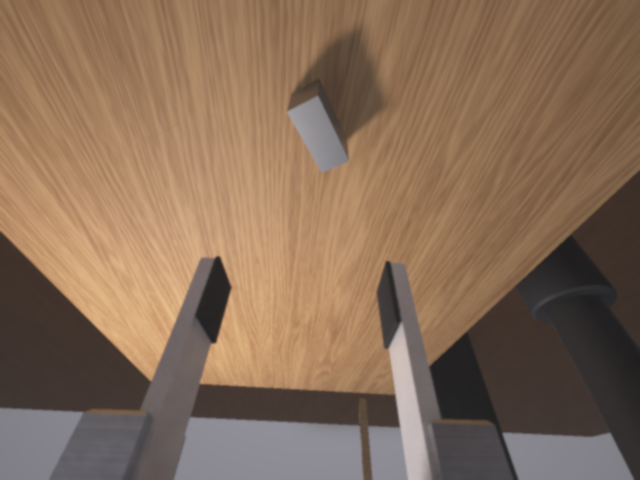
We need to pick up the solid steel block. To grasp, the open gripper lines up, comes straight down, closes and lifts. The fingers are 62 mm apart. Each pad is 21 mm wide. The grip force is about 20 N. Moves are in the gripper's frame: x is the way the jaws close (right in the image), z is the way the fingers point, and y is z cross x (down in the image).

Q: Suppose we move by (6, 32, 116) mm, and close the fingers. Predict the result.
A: It slips out as the fingers close.

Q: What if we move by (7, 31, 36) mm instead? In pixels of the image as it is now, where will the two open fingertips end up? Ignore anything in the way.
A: (265, 254) and (374, 257)

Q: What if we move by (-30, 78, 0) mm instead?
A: (205, 349) and (308, 352)

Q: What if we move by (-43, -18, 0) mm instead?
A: (95, 238) and (268, 243)

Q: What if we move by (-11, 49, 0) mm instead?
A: (225, 327) and (342, 330)
